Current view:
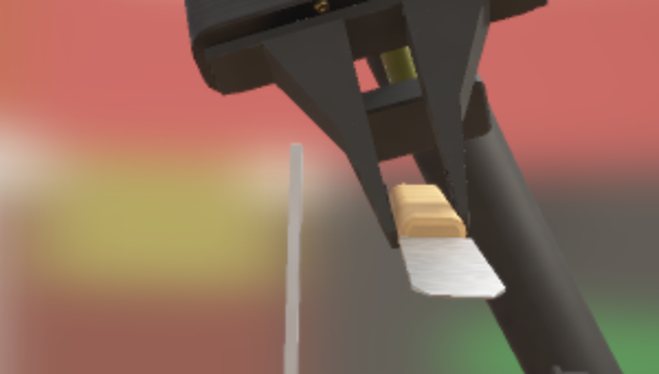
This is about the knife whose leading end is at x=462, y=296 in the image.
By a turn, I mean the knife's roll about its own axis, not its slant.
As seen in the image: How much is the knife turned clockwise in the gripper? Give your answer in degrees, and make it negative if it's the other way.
15
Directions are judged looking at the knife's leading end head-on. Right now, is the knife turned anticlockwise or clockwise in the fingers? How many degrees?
15 degrees clockwise
